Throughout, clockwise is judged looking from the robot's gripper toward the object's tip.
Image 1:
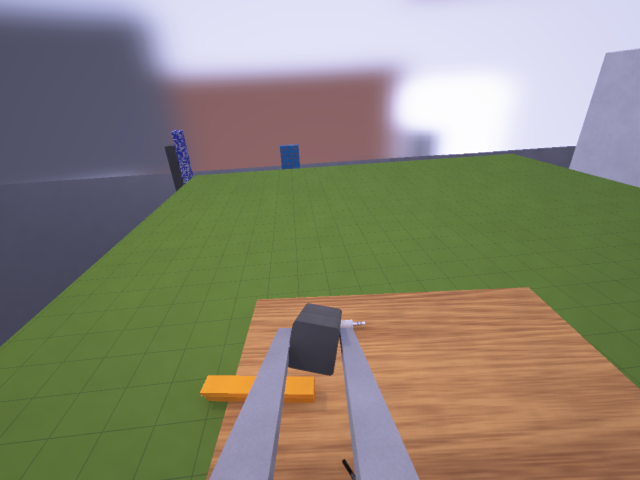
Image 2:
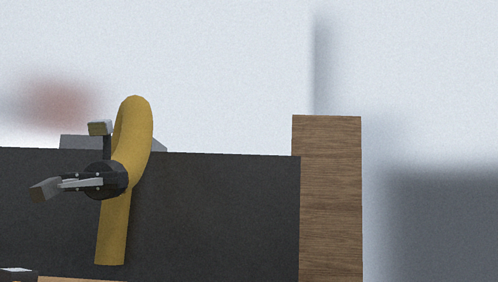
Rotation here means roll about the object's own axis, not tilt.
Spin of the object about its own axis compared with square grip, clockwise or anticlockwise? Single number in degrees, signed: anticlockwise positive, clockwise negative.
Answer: -8
